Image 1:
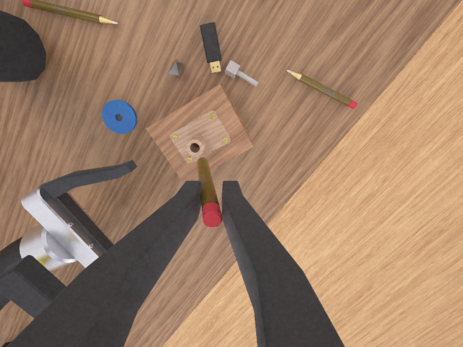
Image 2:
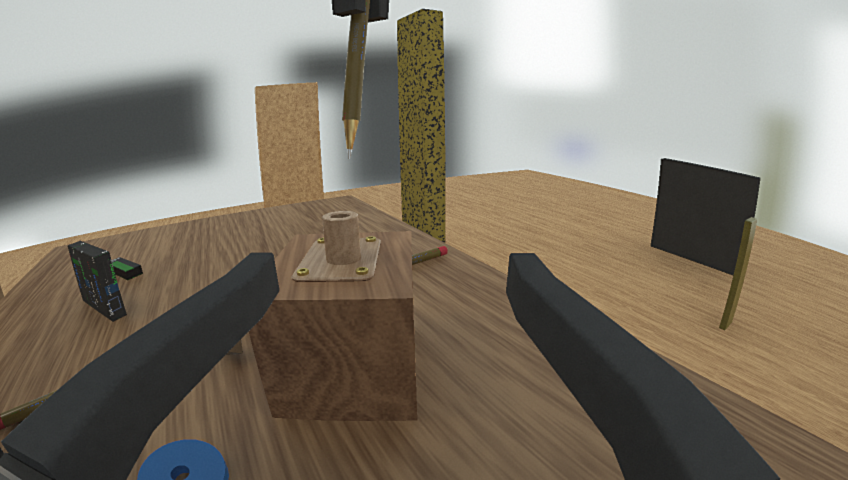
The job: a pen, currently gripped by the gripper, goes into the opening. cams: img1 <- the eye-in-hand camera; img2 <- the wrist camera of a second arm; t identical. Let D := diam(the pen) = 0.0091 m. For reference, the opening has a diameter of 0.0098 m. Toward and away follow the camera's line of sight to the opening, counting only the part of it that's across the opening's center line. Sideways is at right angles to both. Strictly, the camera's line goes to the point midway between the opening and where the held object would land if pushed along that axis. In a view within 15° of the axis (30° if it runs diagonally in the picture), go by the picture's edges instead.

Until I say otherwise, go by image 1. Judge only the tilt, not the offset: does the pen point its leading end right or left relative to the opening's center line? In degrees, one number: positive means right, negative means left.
-9
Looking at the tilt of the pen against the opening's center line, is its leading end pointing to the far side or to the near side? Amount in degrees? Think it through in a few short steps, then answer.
Leading end at [201, 156]
50 mm back along its center line: [205, 177]
If it were straight, that would be at [191, 178]
The difference has a component of 6.2 px to the near side
At about 1.35 px/mm, that's 6.2 / 1.35 = 4.6 mm
Its back end leans asin(4.6 / 50) = 5° that way, so its leading end points to the far side
So: Far side, 5°
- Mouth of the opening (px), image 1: [194, 148]
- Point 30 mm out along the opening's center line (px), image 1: [189, 157]
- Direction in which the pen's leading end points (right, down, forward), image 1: [-0.18, -0.36, 0.92]
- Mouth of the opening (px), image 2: [339, 215]
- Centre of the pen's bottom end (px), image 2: [349, 159]
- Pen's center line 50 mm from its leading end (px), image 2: [355, 60]
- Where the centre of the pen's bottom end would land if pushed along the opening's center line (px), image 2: [352, 210]
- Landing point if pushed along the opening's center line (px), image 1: [204, 148]
